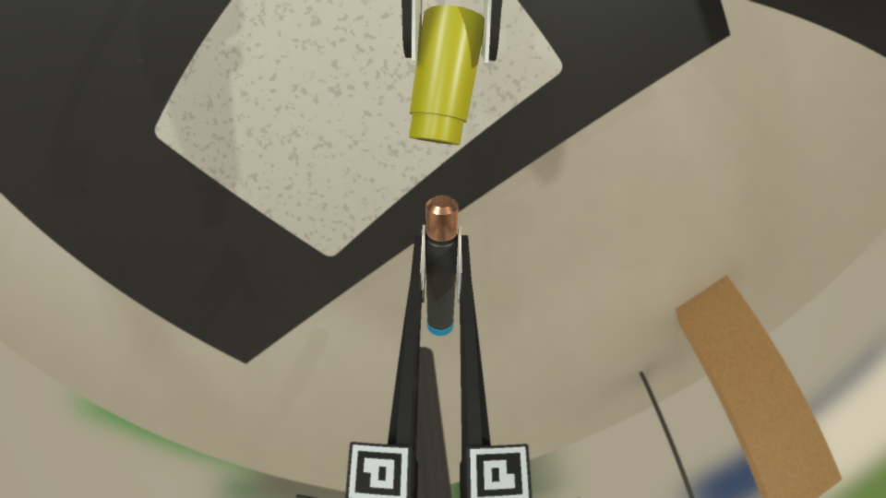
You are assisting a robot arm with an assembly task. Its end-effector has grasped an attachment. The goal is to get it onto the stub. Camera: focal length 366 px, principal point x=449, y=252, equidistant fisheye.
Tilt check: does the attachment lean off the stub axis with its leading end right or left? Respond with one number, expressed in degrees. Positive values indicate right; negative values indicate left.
-8
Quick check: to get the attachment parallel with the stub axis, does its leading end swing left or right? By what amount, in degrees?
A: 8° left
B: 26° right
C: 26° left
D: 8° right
D
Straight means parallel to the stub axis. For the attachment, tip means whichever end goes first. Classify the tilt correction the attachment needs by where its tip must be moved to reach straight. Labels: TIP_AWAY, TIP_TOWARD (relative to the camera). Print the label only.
TIP_AWAY
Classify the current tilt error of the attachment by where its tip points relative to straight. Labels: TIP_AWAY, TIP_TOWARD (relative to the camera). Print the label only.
TIP_TOWARD
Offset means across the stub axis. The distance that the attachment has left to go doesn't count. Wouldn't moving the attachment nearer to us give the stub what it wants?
No
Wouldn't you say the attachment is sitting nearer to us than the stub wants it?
Yes
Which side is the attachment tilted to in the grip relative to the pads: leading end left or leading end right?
Left
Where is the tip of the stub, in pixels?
x=442, y=201
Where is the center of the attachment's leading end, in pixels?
x=434, y=141
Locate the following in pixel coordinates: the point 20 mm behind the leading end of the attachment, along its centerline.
x=443, y=85
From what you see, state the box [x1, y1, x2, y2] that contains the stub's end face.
[431, 195, 453, 207]
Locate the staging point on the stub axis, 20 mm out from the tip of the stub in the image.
x=443, y=154
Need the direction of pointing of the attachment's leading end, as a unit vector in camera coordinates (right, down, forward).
[-0.15, 0.96, 0.24]
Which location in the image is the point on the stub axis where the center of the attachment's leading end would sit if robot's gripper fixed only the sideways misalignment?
x=443, y=139
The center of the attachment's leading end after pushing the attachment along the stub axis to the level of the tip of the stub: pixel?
x=434, y=203
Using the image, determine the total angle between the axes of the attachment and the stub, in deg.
28
